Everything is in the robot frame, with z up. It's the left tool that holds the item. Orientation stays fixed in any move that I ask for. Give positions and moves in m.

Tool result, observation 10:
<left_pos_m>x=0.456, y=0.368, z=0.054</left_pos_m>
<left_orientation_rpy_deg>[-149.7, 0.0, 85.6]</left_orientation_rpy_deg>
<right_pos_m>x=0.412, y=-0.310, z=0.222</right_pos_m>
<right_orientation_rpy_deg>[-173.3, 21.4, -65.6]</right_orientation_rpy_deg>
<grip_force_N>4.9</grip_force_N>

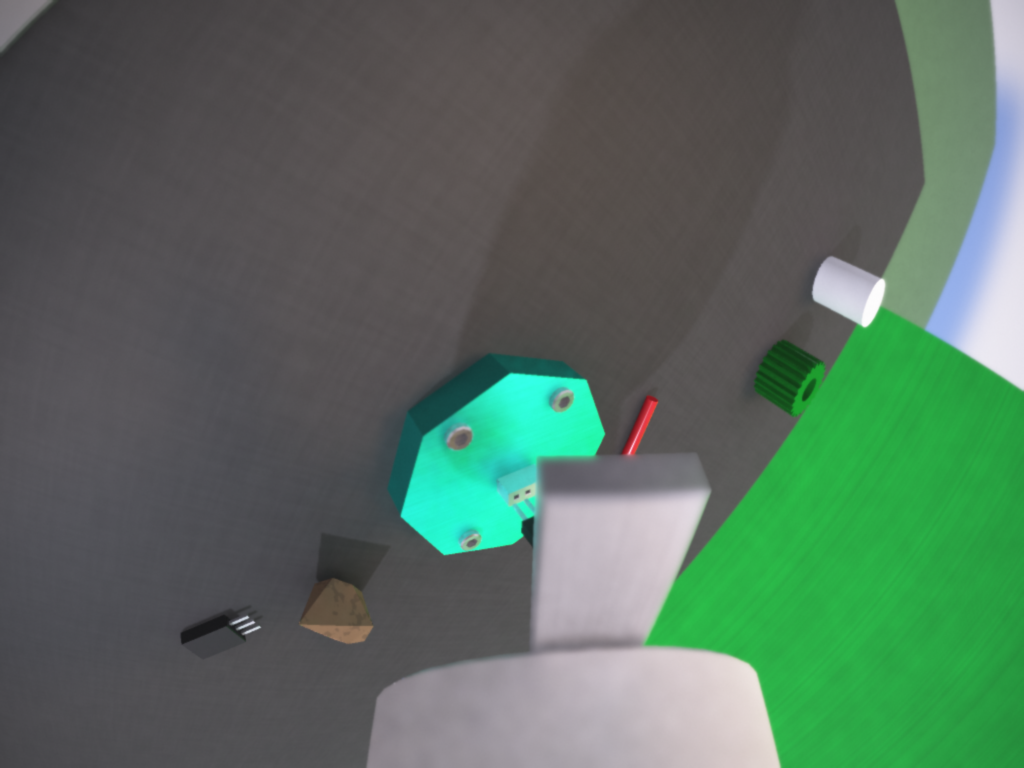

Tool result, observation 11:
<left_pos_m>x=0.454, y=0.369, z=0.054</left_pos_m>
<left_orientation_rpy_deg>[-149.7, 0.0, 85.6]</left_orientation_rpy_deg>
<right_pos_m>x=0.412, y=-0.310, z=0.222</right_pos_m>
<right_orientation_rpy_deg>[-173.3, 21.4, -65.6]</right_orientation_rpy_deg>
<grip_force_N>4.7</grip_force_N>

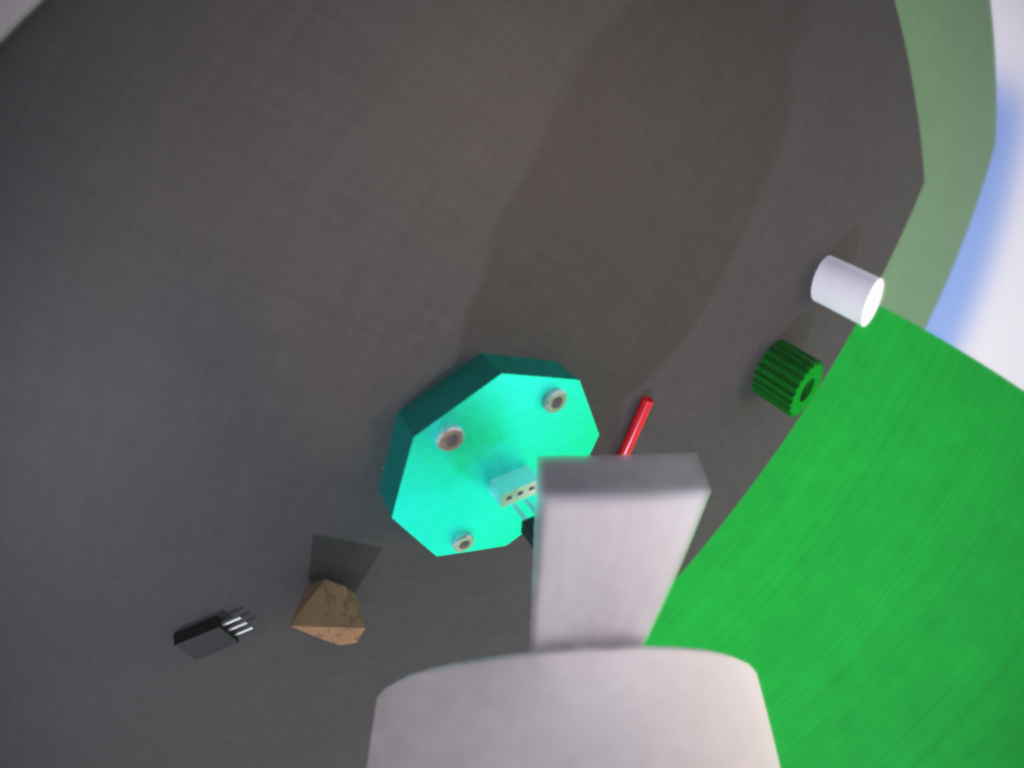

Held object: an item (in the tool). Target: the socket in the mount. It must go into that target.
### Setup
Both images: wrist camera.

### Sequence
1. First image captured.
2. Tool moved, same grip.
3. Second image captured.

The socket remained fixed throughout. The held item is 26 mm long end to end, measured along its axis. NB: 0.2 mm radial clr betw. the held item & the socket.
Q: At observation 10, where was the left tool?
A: x=0.456, y=0.368, z=0.054
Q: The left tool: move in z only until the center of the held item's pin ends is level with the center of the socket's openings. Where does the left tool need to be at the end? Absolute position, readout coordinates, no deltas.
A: x=0.454, y=0.369, z=0.051
